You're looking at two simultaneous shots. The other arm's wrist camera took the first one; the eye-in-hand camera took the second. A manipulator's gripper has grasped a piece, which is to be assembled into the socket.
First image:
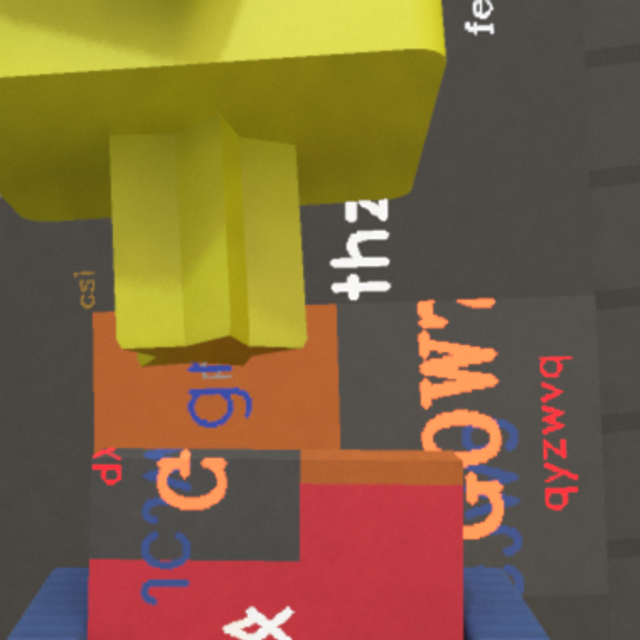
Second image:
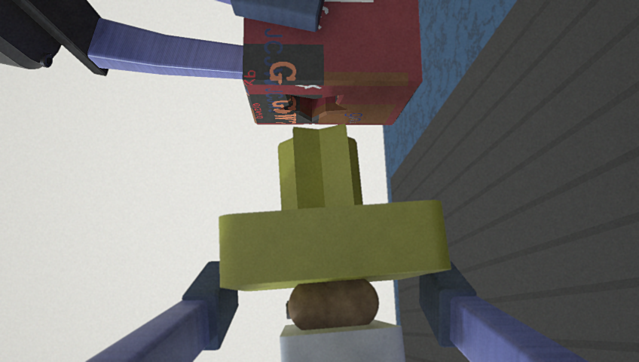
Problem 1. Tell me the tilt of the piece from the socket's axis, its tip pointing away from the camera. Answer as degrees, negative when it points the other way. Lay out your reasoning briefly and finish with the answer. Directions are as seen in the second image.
If it were straight, the piece would be seen about 74° from end-on
It's seen about 71° from end-on
Its back end leans 74 - 71 = 3° closer to the camera, so its tip points farther from the camera
Answer: 3
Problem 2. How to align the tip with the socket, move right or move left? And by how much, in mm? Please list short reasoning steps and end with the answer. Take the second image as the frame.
Tip at [317, 136], socket at [313, 107]
Gap along the axis ≈ 11.4 mm
Pushed straight in, it lands at [317, 96]
Its miss has a component of 3.9 px right
Scale that way ≈ 3.5 px/mm
Offset = 3.9 / 3.5 = 1.1 mm
Answer: 1.1 mm left
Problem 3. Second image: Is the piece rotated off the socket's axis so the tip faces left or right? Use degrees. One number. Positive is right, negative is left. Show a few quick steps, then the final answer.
Tip at [317, 136]
50 mm back along its center line: [333, 328]
If it were straight, that would be at [319, 328]
The difference has a component of 13.3 px right
At about 4.01 px/mm, that's 13.3 / 4.01 = 3.3 mm
Its back end leans asin(3.3 / 50) = 4° that way, so its tip points left
Answer: -4
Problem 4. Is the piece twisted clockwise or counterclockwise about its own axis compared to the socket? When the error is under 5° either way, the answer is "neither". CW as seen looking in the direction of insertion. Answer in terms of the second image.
neither
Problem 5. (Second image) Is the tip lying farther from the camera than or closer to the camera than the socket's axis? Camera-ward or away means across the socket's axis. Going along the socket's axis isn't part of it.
Closer
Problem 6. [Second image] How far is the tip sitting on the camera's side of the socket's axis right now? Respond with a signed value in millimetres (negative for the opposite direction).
9.1
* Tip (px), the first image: [208, 353]
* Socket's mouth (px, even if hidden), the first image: [285, 451]
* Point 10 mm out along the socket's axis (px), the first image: [285, 365]
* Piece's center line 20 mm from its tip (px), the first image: [200, 189]
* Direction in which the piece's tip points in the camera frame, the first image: [0.06, 0.99, -0.13]
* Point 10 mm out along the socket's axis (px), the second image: [313, 140]
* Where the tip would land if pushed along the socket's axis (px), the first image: [206, 451]
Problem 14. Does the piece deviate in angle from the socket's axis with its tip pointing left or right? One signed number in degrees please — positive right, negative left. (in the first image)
4
